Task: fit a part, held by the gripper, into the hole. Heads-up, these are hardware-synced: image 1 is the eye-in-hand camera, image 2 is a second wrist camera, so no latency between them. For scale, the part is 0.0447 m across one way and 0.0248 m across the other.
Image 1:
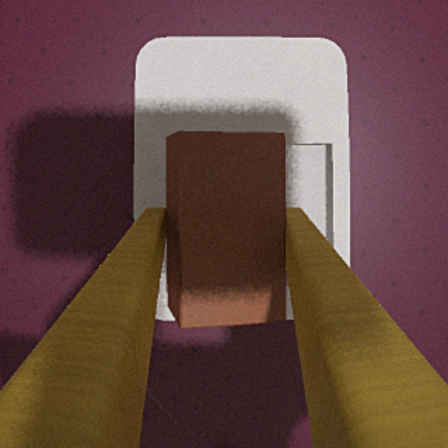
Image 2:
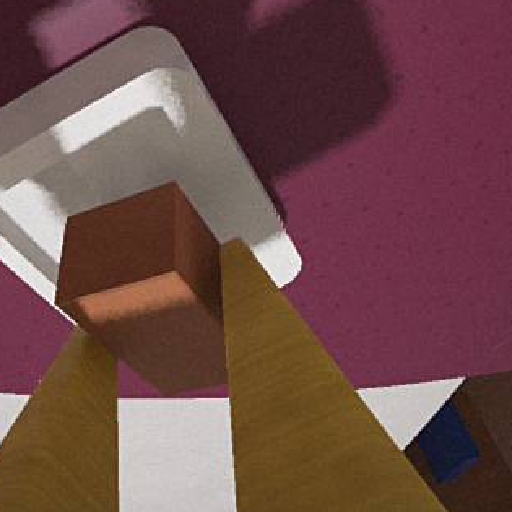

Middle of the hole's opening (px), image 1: (291, 219)
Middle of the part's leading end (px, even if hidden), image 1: (212, 221)
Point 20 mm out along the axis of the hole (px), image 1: (300, 225)
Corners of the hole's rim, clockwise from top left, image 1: (247, 144), (332, 143), (333, 291), (248, 294)
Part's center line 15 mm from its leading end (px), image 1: (226, 227)
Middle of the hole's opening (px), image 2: (71, 241)
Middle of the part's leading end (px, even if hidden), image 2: (169, 258)
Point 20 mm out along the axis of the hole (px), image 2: (79, 302)
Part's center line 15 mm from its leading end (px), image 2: (169, 316)
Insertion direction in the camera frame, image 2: [-0.22, -0.57, 0.79]
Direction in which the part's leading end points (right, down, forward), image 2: [-0.01, -0.66, 0.75]
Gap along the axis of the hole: 19 mm
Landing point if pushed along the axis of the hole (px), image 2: (153, 202)
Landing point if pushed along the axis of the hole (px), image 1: (214, 215)
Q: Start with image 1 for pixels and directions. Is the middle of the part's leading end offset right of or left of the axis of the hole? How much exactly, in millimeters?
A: 23 mm left
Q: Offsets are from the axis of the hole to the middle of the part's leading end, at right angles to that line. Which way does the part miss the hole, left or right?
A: left
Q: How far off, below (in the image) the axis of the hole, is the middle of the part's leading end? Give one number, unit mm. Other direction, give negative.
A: -1
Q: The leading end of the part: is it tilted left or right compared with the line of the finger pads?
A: Left
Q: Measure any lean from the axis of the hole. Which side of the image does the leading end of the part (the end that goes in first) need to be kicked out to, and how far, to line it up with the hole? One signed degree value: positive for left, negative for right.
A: -13.6°
